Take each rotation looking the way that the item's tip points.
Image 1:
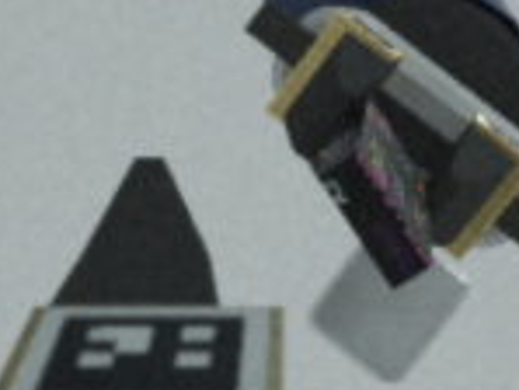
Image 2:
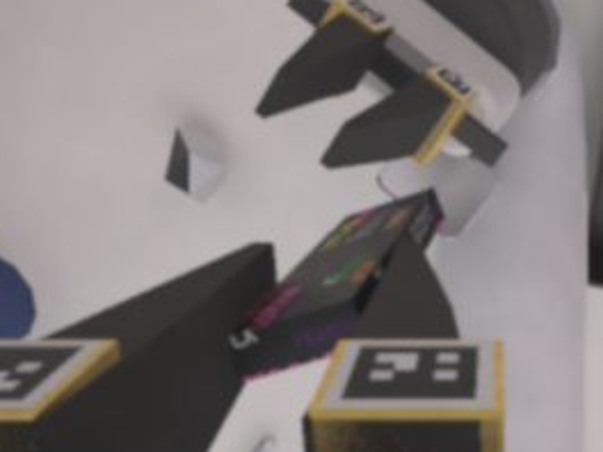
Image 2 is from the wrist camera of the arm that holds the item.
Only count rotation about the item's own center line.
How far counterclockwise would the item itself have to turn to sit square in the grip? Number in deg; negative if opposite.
-19.5
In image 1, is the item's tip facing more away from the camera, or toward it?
Toward
